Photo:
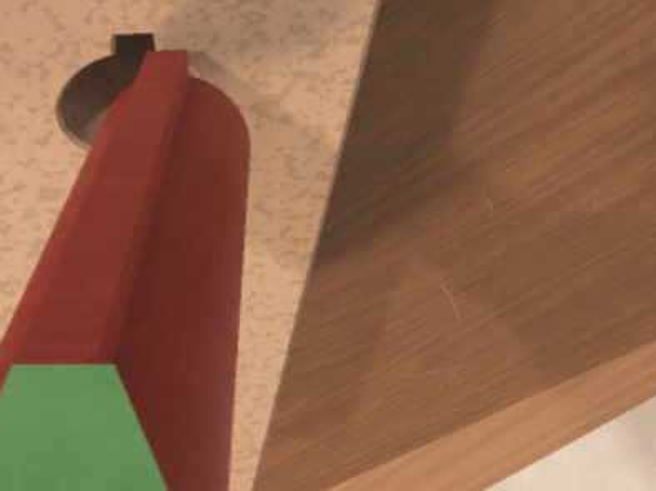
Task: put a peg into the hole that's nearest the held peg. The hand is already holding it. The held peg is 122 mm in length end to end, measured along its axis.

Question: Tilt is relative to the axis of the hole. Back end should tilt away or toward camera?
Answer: away

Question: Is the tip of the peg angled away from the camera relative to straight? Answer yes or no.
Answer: yes

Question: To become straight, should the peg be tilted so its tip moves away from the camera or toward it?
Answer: It should be tilted so its tip moves toward the camera.

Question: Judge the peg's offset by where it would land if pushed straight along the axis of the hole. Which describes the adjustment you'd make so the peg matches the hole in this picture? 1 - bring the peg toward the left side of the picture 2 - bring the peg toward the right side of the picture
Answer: 1

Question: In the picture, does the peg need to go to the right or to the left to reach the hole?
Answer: It needs to go to the left.

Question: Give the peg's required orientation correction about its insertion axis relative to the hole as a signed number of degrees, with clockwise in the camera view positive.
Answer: 8°

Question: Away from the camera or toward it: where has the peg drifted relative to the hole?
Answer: Toward it

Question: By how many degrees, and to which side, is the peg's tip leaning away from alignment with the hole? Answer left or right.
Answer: 9 degrees, right
